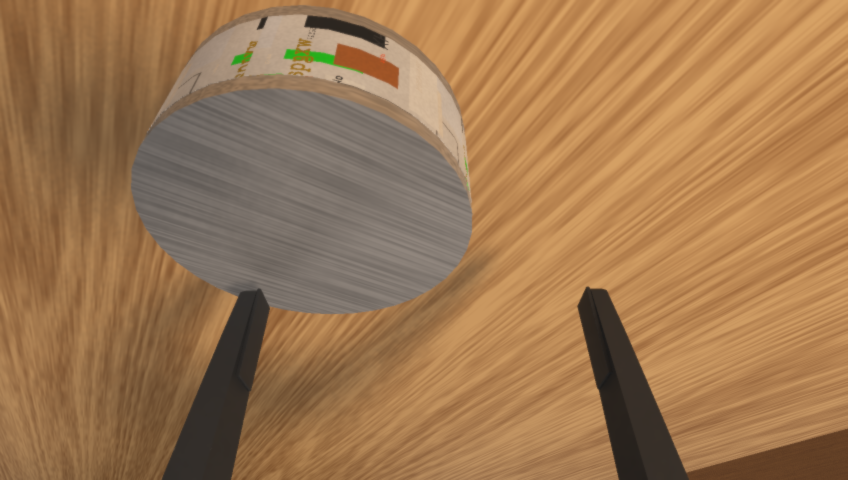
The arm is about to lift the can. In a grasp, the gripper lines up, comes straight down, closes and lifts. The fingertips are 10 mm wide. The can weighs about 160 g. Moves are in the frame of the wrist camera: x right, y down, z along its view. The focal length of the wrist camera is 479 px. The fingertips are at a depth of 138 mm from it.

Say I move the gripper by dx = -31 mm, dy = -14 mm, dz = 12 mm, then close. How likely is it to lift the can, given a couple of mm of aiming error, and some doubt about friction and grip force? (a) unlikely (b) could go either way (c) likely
c

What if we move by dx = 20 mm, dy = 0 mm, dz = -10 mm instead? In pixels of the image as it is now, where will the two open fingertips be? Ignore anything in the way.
[329, 303] and [670, 300]

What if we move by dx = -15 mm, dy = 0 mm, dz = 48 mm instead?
[267, 283] and [501, 281]

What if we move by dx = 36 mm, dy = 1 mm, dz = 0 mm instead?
[391, 302] and [706, 300]
